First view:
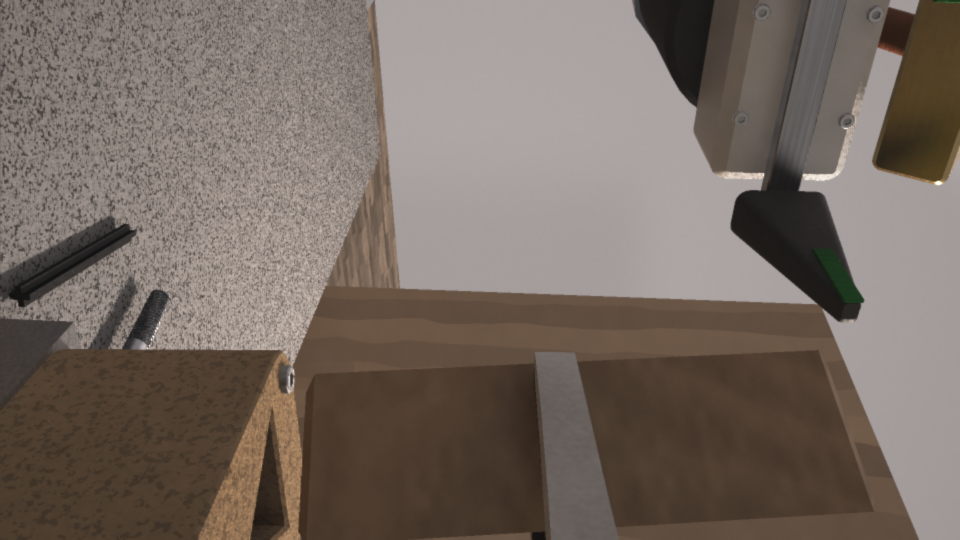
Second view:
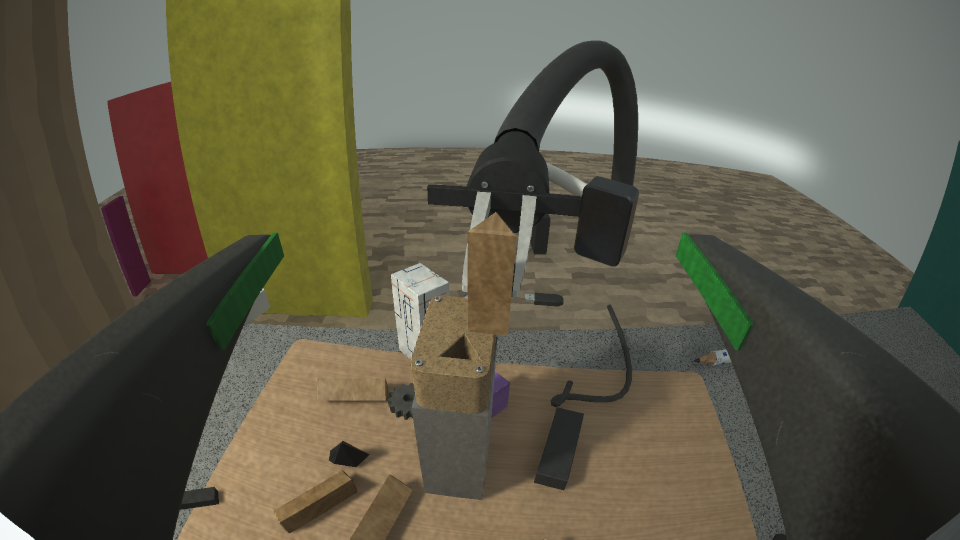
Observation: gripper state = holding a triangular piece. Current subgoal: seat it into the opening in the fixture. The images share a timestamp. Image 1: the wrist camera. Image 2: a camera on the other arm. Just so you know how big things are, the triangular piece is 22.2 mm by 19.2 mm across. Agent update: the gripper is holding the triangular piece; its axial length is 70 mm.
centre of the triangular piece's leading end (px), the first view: (308, 474)
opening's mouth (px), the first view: (270, 499)
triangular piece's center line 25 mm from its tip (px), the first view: (501, 463)
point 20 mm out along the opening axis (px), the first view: (404, 500)
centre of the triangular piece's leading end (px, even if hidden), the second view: (489, 326)
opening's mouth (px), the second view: (461, 349)
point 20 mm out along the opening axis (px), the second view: (461, 323)
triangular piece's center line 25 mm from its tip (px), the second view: (490, 295)
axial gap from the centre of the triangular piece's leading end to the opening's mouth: 9 mm
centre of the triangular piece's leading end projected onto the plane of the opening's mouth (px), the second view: (488, 338)
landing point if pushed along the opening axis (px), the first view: (235, 473)
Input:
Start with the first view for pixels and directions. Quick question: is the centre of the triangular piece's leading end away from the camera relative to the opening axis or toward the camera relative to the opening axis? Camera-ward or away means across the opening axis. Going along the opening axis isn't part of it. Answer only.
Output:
toward
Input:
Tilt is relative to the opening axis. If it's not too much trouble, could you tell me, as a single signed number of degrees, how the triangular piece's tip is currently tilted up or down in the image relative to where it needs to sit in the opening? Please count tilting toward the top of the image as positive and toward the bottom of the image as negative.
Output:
-4°
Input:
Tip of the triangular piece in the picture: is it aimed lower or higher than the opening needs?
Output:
lower
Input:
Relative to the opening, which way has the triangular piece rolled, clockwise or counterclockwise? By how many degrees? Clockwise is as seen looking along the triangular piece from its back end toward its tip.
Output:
1 deg clockwise
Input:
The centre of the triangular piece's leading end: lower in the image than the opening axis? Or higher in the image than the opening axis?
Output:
higher
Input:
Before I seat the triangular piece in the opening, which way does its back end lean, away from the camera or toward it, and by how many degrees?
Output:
Away from the camera, by 4 degrees.
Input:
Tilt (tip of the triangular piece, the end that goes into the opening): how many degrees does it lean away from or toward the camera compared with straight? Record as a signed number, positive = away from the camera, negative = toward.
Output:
-4°
